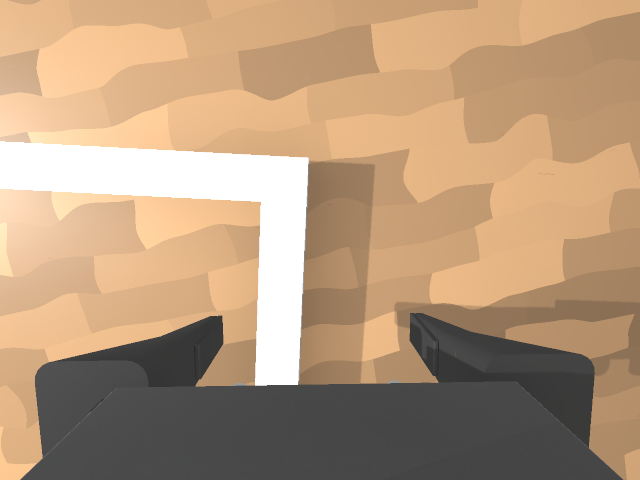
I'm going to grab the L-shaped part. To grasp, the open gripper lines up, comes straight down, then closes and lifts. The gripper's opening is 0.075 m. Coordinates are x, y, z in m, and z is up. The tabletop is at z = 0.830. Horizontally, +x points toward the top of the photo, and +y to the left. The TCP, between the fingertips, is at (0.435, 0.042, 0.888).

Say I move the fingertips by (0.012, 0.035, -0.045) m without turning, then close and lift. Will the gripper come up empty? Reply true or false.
false

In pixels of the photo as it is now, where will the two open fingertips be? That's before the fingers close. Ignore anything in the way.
(177, 276) and (321, 274)
